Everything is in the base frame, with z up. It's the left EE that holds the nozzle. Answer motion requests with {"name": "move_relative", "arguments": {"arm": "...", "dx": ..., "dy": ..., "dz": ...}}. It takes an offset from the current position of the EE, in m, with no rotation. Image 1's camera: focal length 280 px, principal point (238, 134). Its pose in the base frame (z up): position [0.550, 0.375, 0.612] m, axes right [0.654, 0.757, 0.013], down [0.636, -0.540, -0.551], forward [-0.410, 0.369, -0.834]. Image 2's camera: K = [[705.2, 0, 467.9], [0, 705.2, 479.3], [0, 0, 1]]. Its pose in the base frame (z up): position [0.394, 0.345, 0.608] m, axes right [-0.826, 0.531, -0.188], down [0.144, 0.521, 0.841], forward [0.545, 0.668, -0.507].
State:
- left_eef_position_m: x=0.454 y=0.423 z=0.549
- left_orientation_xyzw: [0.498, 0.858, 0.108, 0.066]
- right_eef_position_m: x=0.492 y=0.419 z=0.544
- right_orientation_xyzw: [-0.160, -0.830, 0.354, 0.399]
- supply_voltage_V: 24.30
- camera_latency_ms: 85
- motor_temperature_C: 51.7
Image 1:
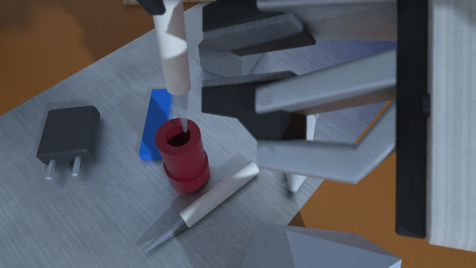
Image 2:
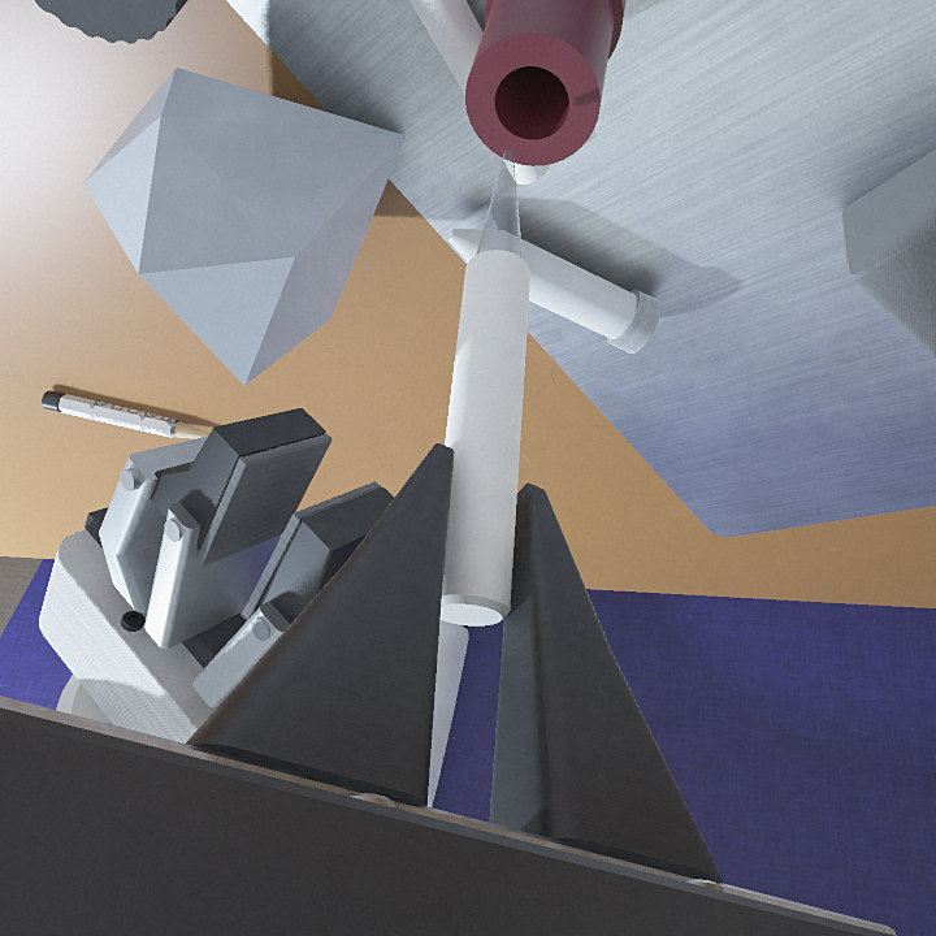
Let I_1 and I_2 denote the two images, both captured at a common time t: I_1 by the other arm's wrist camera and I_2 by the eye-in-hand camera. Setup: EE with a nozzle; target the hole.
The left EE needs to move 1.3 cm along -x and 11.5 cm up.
{"name": "move_relative", "arguments": {"arm": "left", "dx": -0.013, "dy": 0.000, "dz": 0.115}}
